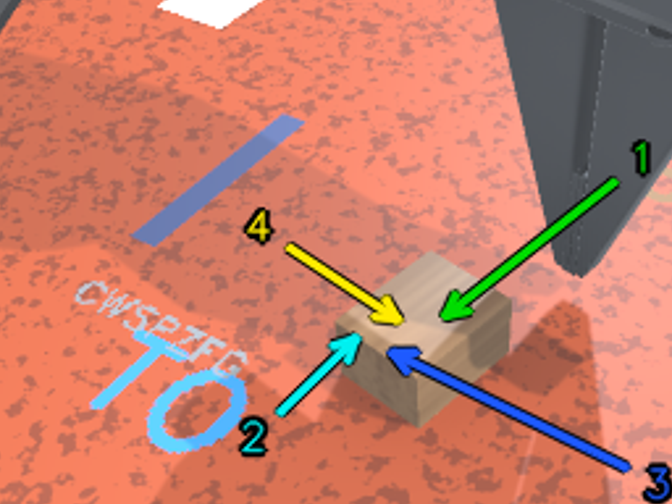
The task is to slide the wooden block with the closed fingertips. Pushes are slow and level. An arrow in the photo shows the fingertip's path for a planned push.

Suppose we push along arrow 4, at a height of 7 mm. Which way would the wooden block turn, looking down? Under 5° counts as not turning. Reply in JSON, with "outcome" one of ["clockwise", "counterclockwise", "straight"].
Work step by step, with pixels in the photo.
The push goes from (289, 247) to (397, 319).
In the photo, it goes mostly right.
The center of mass is at (424, 336).
The push's line passes through the center of mass.
Pushing right, through the center of mass, slides it with almost no turn.
Answer: {"outcome": "straight"}
